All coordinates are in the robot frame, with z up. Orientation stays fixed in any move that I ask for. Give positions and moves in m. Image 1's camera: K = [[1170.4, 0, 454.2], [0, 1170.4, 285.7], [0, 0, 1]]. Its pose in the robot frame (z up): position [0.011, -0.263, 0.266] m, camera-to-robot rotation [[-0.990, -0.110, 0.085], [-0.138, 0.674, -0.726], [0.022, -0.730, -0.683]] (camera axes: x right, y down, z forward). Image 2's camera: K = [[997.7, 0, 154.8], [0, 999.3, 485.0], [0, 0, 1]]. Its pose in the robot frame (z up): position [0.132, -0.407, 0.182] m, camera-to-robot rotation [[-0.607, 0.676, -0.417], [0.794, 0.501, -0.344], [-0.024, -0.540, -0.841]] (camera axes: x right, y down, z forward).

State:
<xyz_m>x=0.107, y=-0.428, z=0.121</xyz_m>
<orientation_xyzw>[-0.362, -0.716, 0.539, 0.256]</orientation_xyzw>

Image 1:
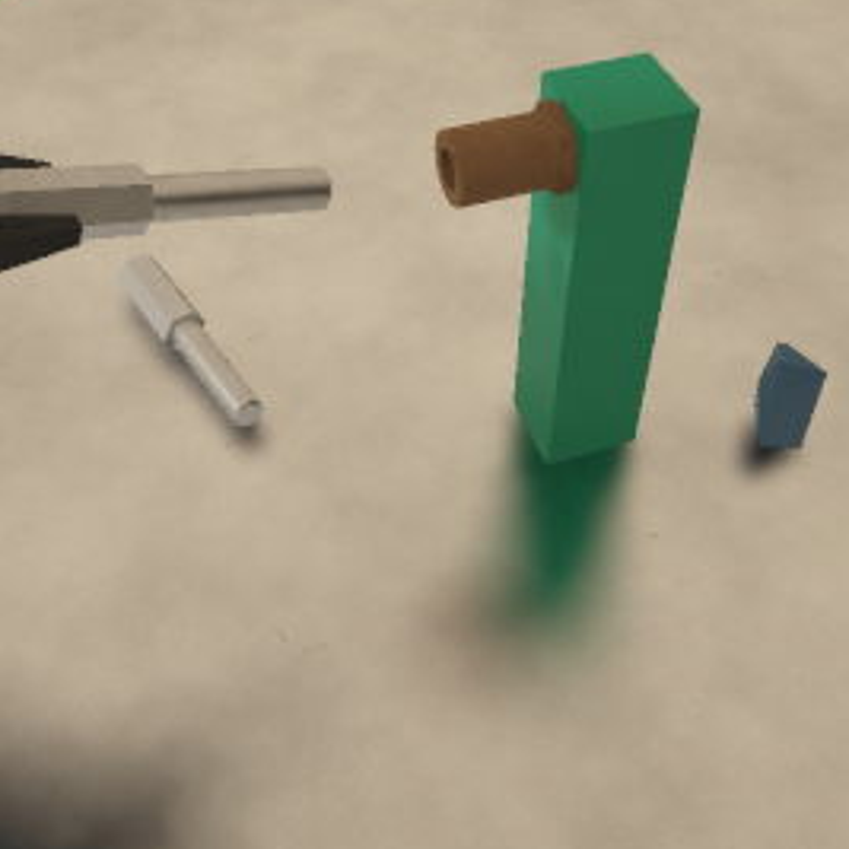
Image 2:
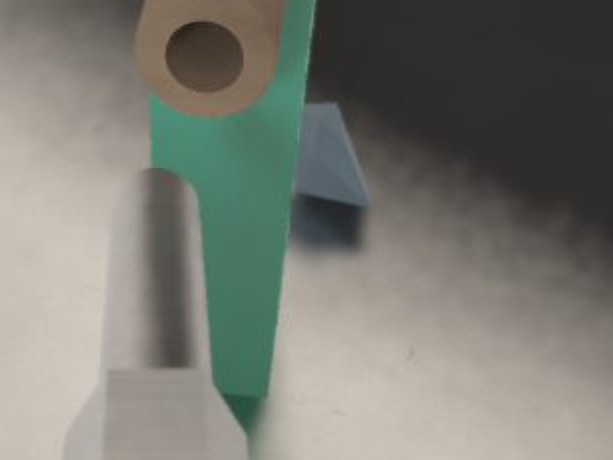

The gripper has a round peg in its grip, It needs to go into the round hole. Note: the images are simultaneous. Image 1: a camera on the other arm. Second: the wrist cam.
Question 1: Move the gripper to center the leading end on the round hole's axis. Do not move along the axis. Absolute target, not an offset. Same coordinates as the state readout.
x=0.106, y=-0.427, z=0.120
